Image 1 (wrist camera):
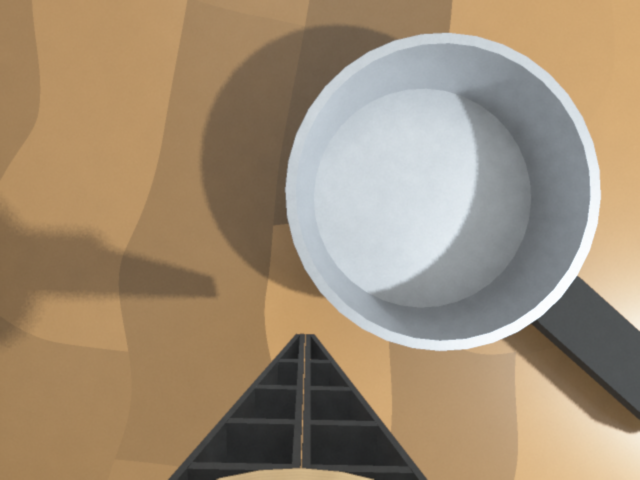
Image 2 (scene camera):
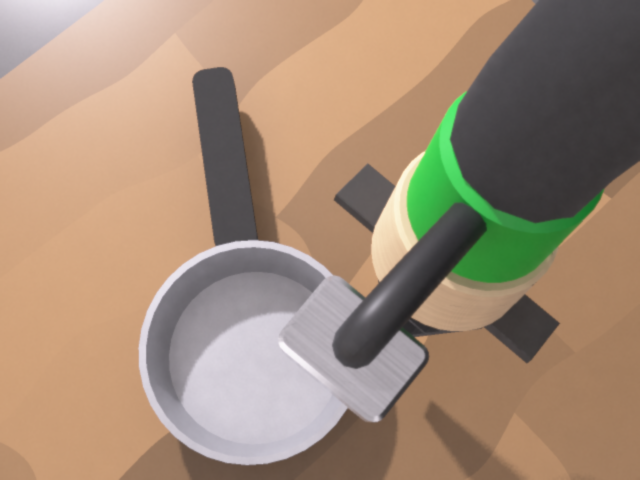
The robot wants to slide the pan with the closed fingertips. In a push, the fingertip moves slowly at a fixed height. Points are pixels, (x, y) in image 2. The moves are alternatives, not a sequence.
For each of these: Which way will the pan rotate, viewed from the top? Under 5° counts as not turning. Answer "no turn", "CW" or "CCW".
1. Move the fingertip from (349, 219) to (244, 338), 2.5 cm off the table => no turn
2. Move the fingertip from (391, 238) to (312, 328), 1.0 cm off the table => CW
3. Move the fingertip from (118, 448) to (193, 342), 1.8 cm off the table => CW
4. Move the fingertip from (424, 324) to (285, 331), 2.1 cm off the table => no turn
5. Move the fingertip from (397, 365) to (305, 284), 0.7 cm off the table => CCW
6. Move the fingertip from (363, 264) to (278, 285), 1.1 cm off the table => CCW
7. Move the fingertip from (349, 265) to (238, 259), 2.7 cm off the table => CCW
